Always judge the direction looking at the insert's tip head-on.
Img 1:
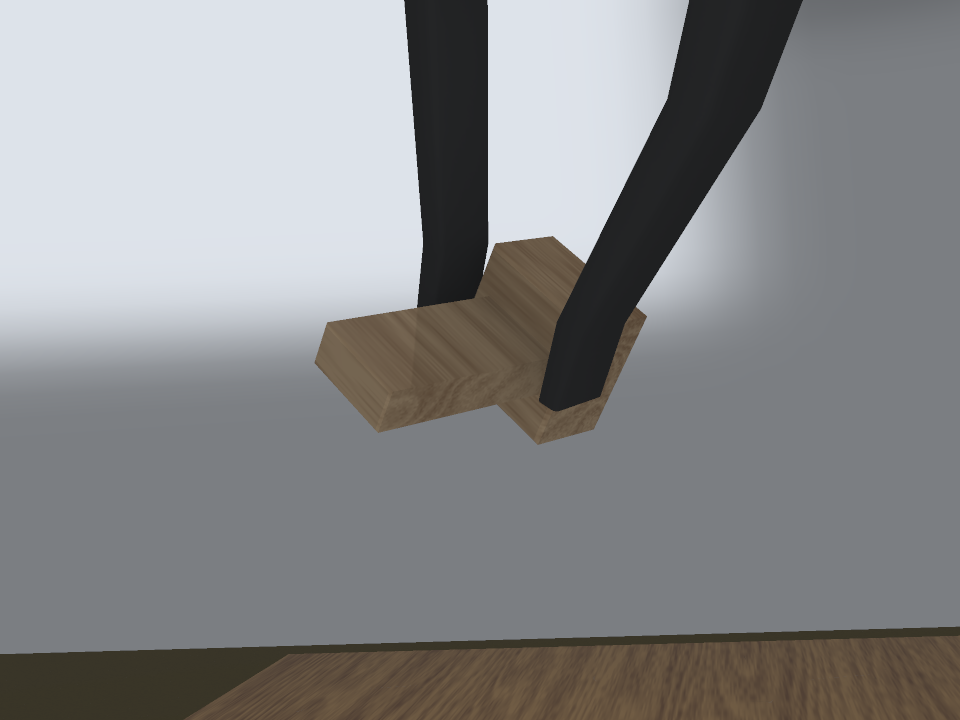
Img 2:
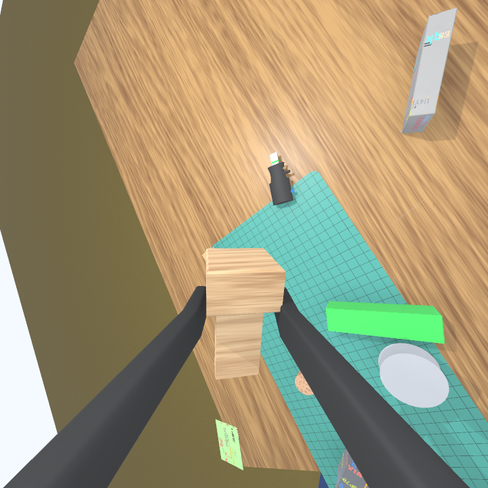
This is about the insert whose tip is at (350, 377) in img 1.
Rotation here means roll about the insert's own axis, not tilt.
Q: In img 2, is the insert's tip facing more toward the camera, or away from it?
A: away

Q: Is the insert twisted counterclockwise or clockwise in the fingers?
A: clockwise

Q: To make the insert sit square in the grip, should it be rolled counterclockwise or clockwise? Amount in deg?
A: 10° counterclockwise
